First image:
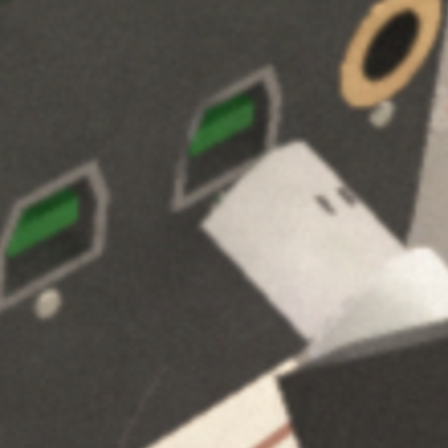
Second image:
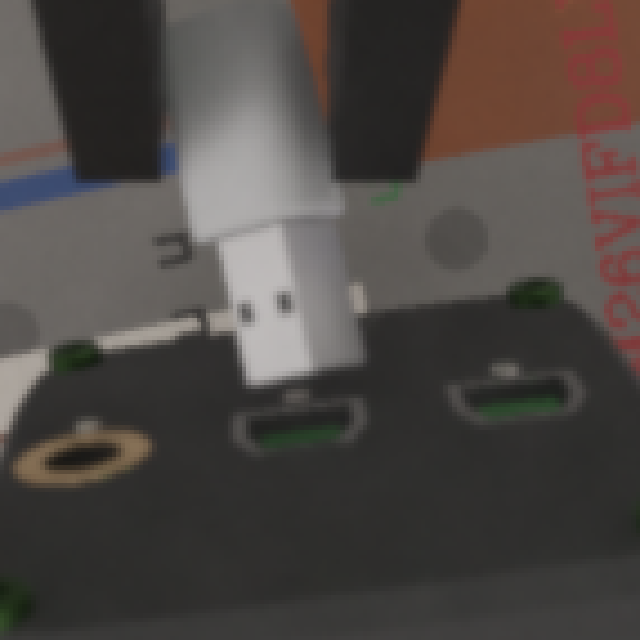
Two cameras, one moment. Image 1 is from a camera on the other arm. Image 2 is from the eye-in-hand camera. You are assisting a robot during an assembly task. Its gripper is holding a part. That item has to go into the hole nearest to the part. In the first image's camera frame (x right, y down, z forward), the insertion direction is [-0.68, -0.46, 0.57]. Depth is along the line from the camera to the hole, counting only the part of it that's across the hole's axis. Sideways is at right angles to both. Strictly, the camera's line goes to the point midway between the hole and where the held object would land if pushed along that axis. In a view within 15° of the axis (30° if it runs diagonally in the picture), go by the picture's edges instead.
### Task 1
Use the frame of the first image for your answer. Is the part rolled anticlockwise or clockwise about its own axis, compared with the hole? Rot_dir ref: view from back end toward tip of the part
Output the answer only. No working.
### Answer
Clockwise

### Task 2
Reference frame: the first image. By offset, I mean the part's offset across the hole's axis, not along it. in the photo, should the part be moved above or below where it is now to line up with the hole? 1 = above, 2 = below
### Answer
1

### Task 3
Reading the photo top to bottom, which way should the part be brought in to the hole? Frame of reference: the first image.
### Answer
Toward the top

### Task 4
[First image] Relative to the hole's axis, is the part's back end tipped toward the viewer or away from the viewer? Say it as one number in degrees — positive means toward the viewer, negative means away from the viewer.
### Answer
-17

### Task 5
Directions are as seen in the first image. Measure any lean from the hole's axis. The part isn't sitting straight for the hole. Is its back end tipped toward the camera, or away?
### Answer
Away

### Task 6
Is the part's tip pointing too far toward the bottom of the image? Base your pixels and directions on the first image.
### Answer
No

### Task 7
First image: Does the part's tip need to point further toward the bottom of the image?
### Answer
Yes

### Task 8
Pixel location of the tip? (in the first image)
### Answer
[253, 179]

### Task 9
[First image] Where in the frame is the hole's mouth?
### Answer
[229, 134]

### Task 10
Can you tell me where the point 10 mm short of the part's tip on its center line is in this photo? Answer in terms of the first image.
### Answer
[346, 277]

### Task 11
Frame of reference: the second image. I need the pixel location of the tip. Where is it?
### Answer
[302, 376]

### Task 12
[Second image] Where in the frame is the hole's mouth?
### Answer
[299, 426]

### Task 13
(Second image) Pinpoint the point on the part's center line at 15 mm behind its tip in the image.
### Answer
[262, 193]

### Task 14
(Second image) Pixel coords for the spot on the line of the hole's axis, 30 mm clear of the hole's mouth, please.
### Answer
[244, 50]

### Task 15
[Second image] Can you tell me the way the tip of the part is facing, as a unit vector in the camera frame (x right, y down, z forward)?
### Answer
[0.21, 0.98, 0.07]

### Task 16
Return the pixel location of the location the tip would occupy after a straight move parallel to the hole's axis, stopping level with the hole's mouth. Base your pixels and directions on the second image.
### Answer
[308, 419]

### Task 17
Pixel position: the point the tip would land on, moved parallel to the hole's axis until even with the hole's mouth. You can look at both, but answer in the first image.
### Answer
[220, 153]

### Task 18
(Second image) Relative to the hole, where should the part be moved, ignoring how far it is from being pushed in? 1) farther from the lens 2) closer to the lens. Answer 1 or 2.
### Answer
2

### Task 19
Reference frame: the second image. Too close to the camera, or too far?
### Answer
Too far.
